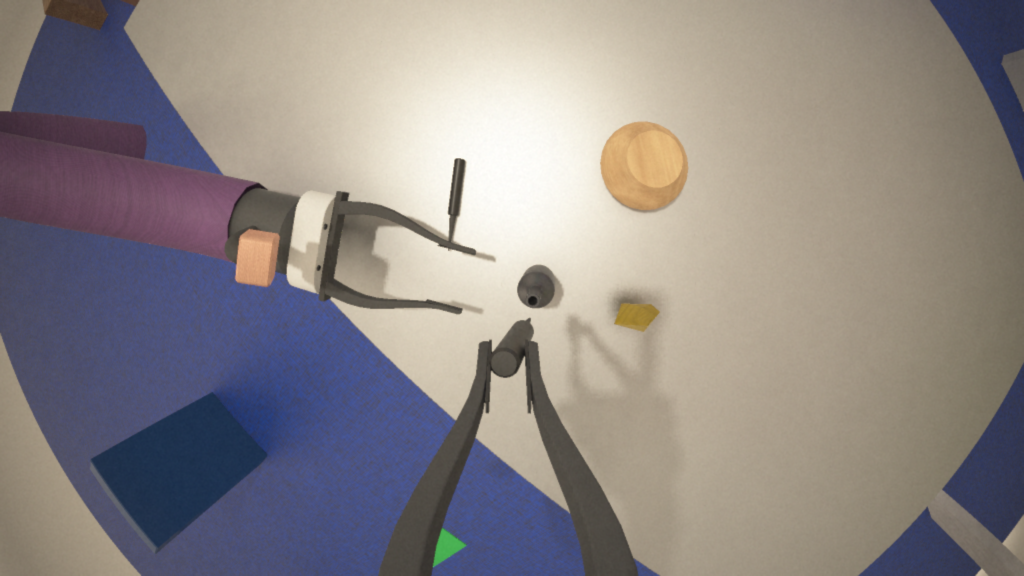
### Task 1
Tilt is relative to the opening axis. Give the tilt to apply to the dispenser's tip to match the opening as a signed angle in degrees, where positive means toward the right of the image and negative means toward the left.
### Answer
-1.8°
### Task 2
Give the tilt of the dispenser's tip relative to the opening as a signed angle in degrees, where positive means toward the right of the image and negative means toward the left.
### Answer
+1.8°
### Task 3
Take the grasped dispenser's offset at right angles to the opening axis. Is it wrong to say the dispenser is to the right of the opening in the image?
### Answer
No
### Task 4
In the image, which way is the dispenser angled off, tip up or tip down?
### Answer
Tip down
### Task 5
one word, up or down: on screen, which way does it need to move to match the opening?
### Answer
down
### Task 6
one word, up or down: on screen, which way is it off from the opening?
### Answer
up
